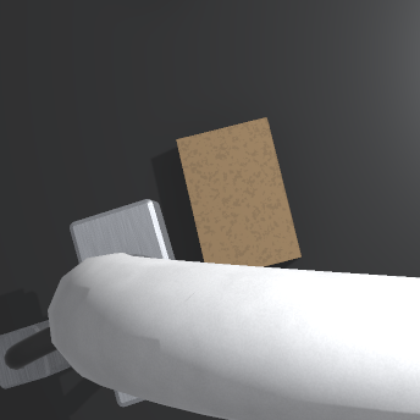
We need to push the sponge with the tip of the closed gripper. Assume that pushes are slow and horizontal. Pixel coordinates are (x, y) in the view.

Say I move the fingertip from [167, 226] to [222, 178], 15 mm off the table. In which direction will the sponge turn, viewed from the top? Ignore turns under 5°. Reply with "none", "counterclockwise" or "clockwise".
clockwise
